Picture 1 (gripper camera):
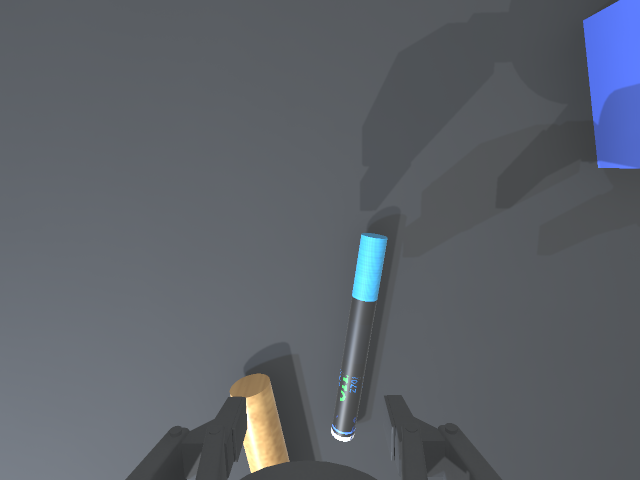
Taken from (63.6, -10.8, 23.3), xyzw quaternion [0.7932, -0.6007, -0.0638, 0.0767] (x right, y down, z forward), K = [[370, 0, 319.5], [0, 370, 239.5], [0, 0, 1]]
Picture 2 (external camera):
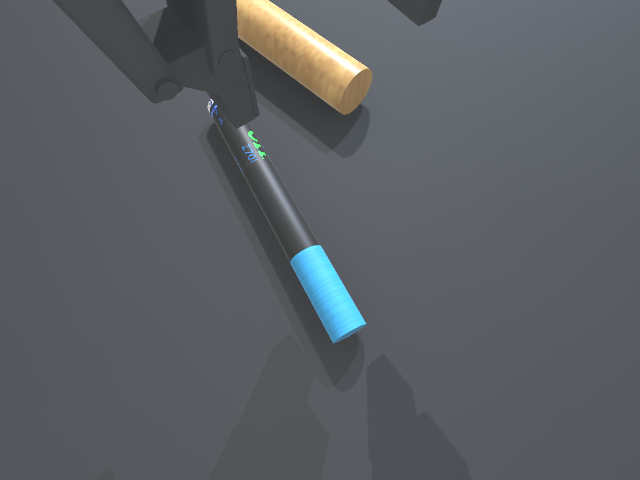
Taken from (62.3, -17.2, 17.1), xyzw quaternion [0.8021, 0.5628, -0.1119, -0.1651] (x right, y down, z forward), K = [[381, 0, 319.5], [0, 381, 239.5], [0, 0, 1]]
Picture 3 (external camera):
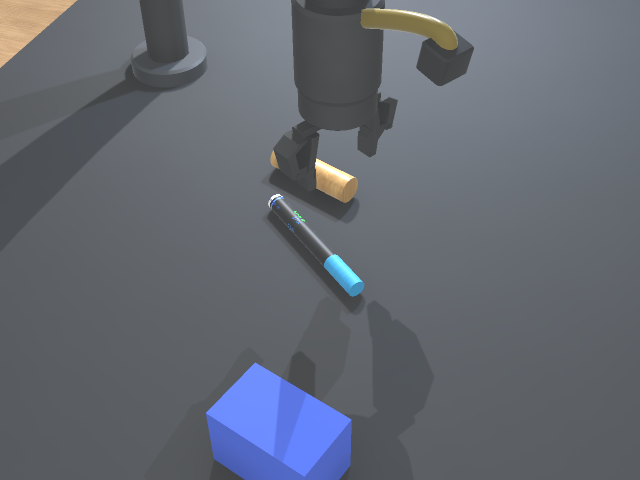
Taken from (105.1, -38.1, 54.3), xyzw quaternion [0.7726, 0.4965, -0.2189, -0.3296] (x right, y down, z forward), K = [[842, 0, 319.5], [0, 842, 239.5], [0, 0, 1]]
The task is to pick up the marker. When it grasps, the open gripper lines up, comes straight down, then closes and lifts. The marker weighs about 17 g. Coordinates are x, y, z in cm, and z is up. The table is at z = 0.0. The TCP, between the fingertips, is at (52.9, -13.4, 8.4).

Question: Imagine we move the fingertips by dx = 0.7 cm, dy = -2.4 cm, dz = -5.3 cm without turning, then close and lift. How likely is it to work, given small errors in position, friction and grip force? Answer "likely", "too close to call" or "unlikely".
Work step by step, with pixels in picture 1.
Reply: Open fingertips: (307, 353) and (411, 352)
Their height above the table: 3.1 cm
Way in: clear.
Between the pads: nothing. They close 1.4 cm short of it.
Answer: unlikely
